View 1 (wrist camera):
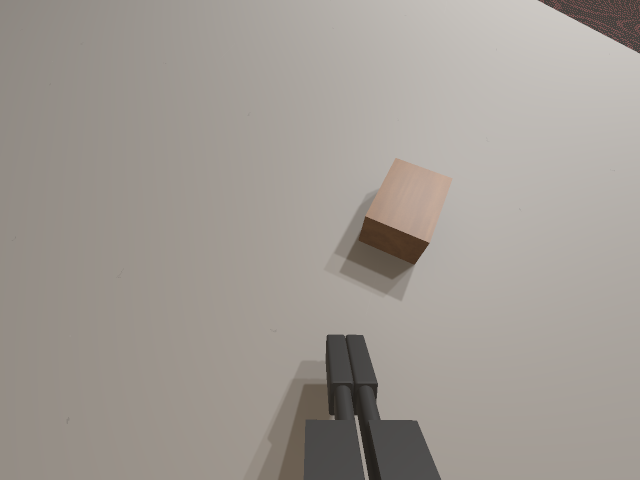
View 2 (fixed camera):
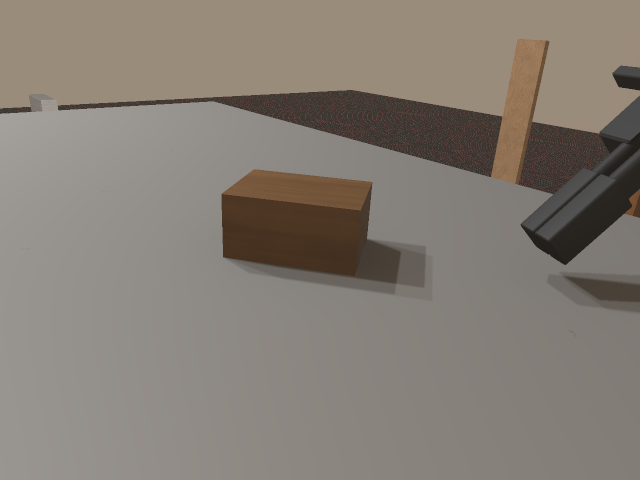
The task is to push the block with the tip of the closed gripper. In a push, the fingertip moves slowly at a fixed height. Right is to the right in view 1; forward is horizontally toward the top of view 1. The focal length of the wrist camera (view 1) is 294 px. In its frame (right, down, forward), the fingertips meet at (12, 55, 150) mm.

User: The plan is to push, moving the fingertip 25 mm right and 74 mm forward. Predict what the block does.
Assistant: It slides, and turns clockwise by about 5° (seen from above).
